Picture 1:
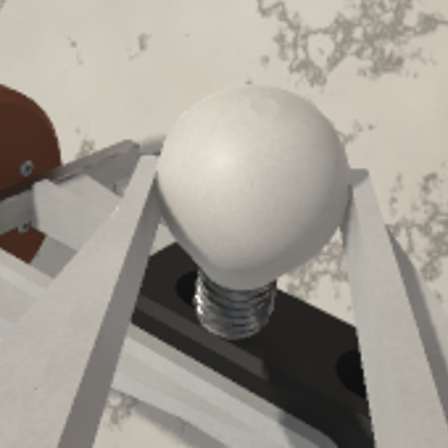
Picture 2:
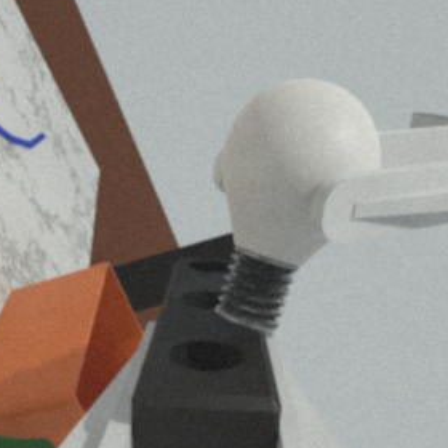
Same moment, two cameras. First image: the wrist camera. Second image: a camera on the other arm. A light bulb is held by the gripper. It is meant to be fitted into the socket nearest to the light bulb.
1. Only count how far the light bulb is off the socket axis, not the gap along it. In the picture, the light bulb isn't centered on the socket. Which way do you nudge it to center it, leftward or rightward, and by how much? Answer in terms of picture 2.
Leftward, 9.1 mm
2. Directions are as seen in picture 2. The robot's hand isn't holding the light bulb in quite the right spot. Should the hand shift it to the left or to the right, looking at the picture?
It should shift it to the left.
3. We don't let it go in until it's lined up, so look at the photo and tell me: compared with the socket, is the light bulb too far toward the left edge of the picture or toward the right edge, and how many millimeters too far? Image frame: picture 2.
Toward the right edge, 9.1 mm
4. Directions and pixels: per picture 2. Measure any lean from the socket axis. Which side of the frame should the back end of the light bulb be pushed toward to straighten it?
Left
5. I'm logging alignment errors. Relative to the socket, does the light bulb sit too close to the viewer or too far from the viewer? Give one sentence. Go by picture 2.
It sits too far from the viewer.
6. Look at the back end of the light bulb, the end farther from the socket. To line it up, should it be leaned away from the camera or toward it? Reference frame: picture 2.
Toward it
